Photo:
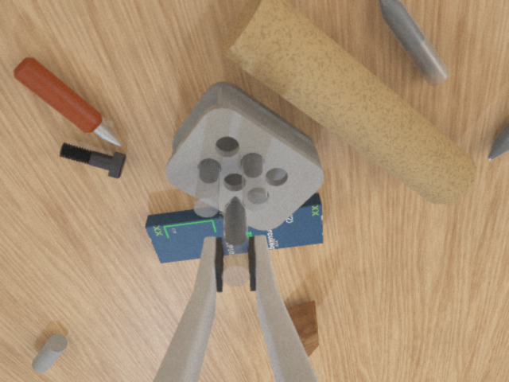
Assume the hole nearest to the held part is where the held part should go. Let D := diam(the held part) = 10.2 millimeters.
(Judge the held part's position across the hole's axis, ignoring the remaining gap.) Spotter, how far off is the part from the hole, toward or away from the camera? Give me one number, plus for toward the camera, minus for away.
-3.8 mm
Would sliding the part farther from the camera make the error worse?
Yes
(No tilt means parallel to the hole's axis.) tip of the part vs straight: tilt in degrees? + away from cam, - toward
+6°
